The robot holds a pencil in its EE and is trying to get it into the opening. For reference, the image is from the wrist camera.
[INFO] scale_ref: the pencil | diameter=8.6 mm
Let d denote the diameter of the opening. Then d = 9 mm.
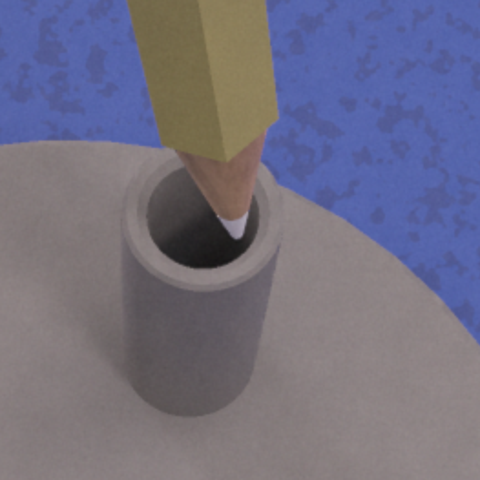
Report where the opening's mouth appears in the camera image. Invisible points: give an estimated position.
(203, 212)

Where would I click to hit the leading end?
(236, 233)

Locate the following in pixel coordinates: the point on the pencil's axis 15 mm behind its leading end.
(218, 128)

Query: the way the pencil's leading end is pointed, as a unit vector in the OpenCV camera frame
[0.14, 0.27, 0.95]

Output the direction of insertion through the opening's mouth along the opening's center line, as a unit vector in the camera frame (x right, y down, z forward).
[0.00, 0.22, 0.97]

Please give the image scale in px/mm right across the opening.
12.7

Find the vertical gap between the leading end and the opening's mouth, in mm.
11.9

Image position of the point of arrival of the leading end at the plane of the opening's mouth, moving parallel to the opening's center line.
(227, 294)

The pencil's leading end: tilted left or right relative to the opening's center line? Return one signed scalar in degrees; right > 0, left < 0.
8

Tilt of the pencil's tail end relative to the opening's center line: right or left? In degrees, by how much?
8 degrees left

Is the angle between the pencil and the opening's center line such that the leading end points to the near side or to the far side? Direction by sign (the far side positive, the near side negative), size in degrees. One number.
-2

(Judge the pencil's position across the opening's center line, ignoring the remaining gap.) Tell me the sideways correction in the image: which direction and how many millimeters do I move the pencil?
Left, 2.7 mm

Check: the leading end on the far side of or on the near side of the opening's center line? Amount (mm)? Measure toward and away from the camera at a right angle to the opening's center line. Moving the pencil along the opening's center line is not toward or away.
6.6 mm to the near side

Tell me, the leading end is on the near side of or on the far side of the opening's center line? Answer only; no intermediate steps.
near side
